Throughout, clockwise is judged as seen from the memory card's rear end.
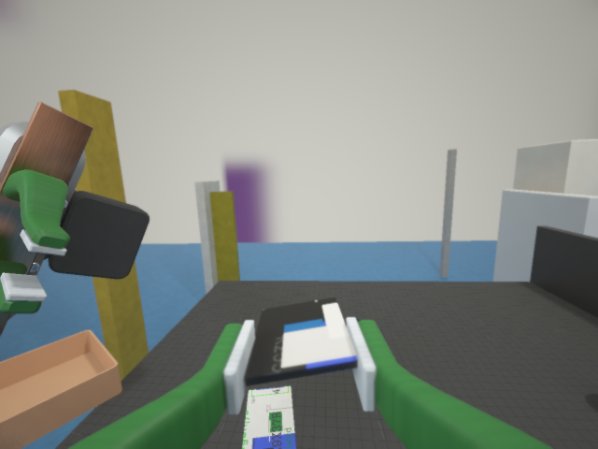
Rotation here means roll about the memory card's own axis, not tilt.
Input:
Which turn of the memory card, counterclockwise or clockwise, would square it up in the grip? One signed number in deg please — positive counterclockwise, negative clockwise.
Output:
-8
